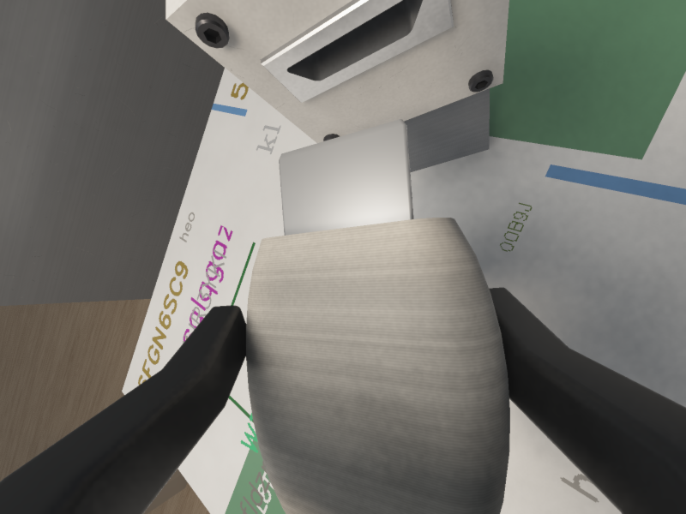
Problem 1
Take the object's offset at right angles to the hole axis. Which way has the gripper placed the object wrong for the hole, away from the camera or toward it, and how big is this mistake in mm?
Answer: Away from the camera, 5.4 mm.
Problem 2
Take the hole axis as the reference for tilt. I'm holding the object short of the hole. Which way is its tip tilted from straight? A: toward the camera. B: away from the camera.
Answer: A
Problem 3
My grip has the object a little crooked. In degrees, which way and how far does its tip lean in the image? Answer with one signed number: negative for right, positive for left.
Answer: -2°
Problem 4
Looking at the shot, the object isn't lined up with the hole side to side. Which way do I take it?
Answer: Right
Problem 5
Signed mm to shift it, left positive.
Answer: -5.0 mm
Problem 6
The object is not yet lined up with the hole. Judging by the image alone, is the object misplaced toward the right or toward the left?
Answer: Toward the left
